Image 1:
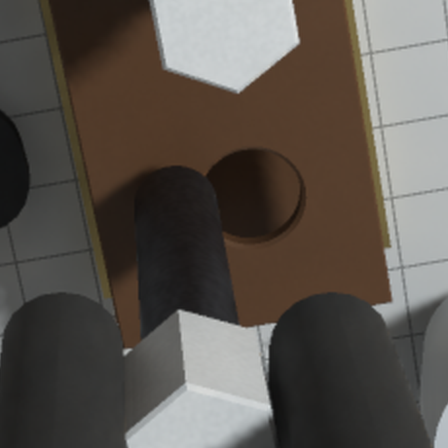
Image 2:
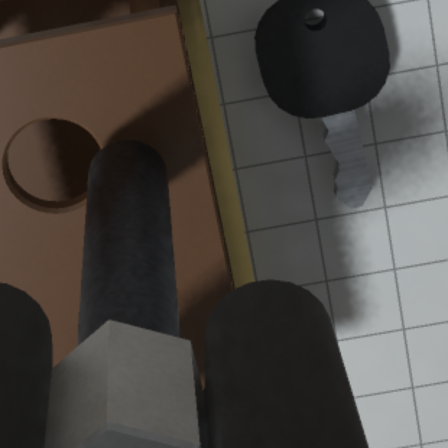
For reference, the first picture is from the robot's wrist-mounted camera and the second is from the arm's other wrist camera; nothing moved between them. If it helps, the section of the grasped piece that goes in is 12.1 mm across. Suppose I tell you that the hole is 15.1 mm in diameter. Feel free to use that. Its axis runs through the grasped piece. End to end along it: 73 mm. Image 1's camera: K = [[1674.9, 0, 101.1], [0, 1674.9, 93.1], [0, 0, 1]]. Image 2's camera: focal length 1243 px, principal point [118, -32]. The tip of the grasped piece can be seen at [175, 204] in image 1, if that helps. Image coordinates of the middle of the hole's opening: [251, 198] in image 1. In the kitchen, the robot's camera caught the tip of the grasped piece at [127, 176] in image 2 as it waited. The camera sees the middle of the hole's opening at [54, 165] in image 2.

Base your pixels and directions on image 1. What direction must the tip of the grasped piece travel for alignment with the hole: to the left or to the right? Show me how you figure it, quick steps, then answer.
Tip at [175, 204], hole at [251, 198]
Gap along the axis ≈ 3.4 mm
Pushed straight in, it lands at [174, 196]
Its miss has a component of 75.1 px to the left
Scale that way ≈ 6.81 px/mm
Offset = 75.1 / 6.81 = 11.0 mm
So: Right
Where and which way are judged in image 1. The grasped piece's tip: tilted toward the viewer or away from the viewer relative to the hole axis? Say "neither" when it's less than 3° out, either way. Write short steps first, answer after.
If it were straight, the grasped piece would be seen about 22° from end-on
It's seen about 21° from end-on
Its tail end leans 22 - 21 = 1° toward the viewer, so its tip points away from the viewer
So: neither
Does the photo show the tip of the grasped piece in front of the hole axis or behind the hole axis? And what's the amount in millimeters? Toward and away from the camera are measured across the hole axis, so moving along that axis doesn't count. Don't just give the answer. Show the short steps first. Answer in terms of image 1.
Image 1: tip at [175, 204], hole at [251, 198]
Image 2: tip at [127, 176], hole at [54, 165]
Let g be the gap along the axis, d the offset away from image 1's camera, and s the offset to the right in image 1
s ≈ -11.0 mm
In image 1 it looks -1.5 mm out along the axis: 0.37 g + 0.93 d + 0.06 s = -1.5
In image 2 it looks 0.4 mm out along the axis: 0.41 g - 0.87 d + 0.27 s = 0.4
Solving: g = 3.4 mm, d = -2.3 mm
So: In front, 2.3 mm
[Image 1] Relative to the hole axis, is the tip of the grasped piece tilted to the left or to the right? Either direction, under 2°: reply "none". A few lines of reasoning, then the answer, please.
Tip at [175, 204]
50 mm back along its center line: [193, 360]
If it were straight, that would be at [191, 361]
The difference has a component of 2.3 px to the right
At about 8.57 px/mm, that's 2.3 / 8.57 = 0.3 mm
Its tail end leans asin(0.3 / 50) = 0° that way
So: none
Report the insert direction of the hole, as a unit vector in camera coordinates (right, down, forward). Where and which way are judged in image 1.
[0.00, -0.30, 0.95]
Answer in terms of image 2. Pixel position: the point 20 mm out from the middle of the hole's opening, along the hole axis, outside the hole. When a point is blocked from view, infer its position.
[47, 225]
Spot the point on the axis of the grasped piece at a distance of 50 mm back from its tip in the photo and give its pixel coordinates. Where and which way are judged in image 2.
[129, 365]
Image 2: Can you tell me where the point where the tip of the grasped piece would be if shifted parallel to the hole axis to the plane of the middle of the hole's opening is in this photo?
[127, 167]
